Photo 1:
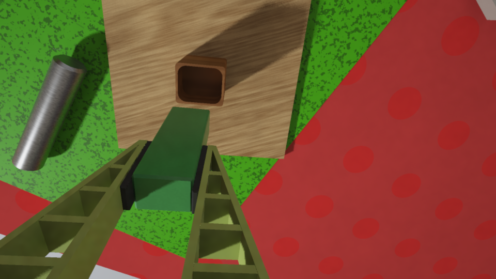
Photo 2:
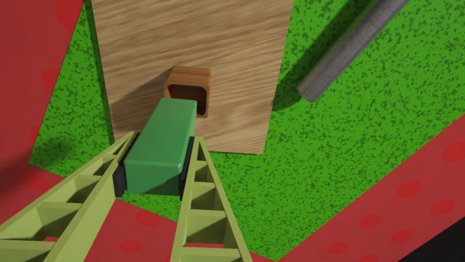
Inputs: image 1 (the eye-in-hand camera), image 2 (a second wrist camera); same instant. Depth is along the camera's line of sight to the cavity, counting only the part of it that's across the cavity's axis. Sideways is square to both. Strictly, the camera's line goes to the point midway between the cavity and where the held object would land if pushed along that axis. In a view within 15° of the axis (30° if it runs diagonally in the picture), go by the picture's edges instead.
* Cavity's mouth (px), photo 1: [199, 85]
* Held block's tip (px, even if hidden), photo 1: [191, 120]
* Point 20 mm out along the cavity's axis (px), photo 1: [195, 94]
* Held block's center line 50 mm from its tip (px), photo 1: [169, 179]
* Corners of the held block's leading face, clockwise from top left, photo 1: [173, 107], [208, 110], [207, 132], [174, 130]
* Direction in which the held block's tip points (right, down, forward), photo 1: [-0.04, -0.47, 0.88]
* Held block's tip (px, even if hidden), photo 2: [179, 110]
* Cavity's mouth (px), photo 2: [186, 100]
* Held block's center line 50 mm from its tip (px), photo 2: [158, 165]
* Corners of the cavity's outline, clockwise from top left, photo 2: [166, 83], [207, 87], [205, 116], [167, 113]
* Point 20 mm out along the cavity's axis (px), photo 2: [182, 114]
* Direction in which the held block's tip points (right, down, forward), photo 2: [-0.04, -0.47, 0.88]
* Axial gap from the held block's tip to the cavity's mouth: 34.5 mm
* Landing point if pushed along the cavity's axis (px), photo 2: [186, 87]
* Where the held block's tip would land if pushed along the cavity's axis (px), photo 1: [199, 101]
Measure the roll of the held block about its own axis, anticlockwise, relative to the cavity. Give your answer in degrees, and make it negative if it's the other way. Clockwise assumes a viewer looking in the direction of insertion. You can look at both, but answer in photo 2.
-1
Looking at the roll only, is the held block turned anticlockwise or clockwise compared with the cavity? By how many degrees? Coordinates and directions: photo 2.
Clockwise, 1°
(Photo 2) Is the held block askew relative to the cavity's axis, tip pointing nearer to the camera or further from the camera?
Further
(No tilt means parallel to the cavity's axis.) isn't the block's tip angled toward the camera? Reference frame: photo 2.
no
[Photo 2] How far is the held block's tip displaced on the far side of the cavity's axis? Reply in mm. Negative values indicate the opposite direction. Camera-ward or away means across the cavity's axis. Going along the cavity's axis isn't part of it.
-9.5
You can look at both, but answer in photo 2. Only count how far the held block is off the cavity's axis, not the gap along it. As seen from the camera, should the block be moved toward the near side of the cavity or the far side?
far
